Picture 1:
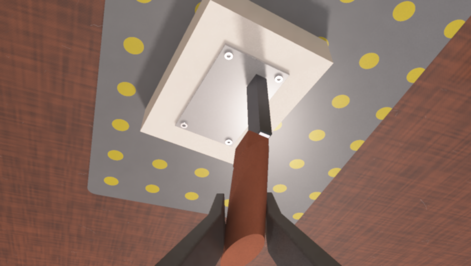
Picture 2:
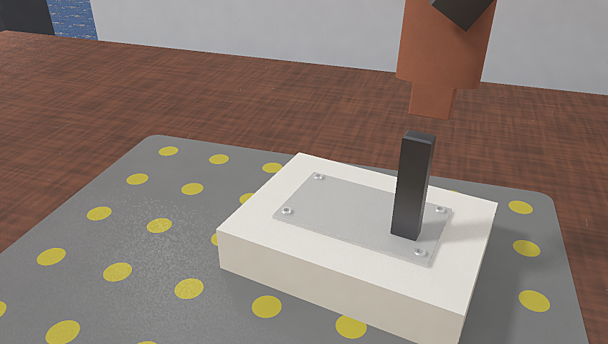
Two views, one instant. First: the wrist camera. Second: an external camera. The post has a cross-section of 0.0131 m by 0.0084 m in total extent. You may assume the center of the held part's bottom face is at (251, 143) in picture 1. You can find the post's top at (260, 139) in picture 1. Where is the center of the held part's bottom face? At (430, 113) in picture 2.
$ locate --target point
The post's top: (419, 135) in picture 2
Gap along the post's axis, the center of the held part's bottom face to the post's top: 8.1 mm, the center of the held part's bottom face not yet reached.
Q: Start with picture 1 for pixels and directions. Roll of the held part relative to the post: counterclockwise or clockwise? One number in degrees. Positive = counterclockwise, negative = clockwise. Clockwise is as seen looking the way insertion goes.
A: 4
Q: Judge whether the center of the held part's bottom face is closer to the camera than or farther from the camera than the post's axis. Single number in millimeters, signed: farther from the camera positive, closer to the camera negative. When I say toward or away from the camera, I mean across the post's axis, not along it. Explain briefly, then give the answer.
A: Picture 1: leading end at (251, 143), post at (260, 139)
Picture 2: leading end at (430, 113), post at (419, 135)
Let g be the gap along the axis, d the offset away from picture 1's camera, and s the offset to the right in picture 1
s ≈ -5.0 mm
In picture 1 it looks 1.9 mm out along the axis: 0.73 g + 0.69 d + 0.01 s = 1.9
In picture 2 it looks 10.2 mm out along the axis: 0.9 g - 0.16 d - 0.41 s = 10.2
Solving: g = 8.0 mm, d = -5.7 mm
Answer: -5.7
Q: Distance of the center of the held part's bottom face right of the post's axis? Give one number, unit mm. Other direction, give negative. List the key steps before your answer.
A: Leading end at (251, 143), post at (260, 139)
Gap along the axis ≈ 8.1 mm
Pushed straight on, it lands at (251, 133)
Its miss has a component of 8.5 px left
Scale that way ≈ 1.71 px/mm
Offset = 8.5 / 1.71 = 5.0 mm
Answer: -5.0
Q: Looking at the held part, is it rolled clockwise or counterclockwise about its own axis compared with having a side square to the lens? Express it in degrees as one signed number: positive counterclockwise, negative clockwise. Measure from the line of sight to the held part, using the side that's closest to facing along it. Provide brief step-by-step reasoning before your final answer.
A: Across its leading end, its midline runs from (241, 139) to (262, 148)
Square to the camera, that would run from (240, 142) to (263, 144)
So it's rolled about 23° clockwise
Answer: -23
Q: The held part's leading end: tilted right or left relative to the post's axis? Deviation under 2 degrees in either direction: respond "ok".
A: Right
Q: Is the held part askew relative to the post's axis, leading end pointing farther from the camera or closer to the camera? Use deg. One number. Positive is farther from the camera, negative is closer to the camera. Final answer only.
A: 3
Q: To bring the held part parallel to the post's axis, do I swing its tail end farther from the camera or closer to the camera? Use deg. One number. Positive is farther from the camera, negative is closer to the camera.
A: 3
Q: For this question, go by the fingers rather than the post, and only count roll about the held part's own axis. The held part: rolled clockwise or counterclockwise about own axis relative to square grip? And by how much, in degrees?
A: 27 degrees clockwise
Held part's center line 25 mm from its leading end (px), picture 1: (248, 177)
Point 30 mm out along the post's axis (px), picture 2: (429, 69)
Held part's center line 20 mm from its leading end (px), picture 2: (438, 68)
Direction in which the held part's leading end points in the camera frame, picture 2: [-0.05, 0.90, 0.43]
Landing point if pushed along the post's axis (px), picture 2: (428, 129)
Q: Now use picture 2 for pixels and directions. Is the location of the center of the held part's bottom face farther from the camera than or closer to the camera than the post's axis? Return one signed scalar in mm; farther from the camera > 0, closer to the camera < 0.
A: 6.7
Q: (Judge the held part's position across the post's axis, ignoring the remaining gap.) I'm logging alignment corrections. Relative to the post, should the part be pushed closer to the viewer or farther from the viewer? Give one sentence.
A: It should be pushed closer to the viewer.
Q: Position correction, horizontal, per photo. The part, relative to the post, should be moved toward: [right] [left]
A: Left
